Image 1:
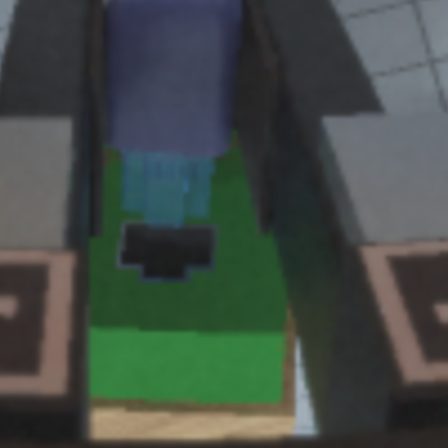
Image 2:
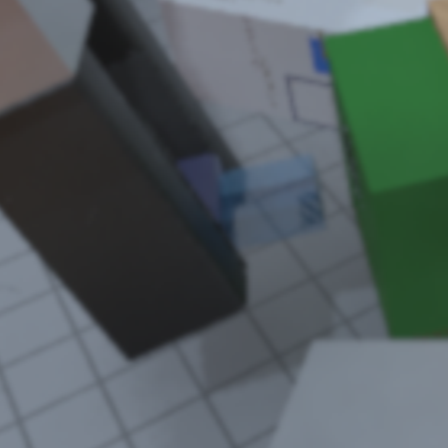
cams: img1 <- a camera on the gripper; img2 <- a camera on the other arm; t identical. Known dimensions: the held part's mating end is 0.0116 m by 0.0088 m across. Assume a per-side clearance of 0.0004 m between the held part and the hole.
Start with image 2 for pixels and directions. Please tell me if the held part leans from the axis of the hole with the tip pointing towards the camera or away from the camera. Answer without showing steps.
towards
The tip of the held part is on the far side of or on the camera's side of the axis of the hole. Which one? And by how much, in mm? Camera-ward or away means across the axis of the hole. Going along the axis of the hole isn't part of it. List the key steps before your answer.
Image 2: tip at (320, 190), hole at (351, 163)
Image 1: tip at (167, 198), hole at (167, 245)
Let g be the gap along the axis, d the offset away from image 2's camera, and s the offset downward in image 2
s ≈ 3.1 mm
In image 2 it looks 5.8 mm out along the axis: 1.0 g + 0.06 d = 5.8
In image 1 it looks 0.4 mm across the axis (right is positive): 0.84 d - 0.54 s = 0.4
Solving: g = 5.7 mm, d = 2.5 mm
Answer: 2.5 mm to the far side
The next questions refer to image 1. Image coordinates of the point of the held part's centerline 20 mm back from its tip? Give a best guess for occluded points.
(171, 90)
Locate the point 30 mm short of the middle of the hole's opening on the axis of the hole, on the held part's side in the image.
(156, 91)
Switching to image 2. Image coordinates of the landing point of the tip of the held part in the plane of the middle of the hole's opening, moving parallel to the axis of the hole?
(354, 182)
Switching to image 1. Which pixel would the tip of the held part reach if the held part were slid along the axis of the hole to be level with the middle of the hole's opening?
(169, 224)
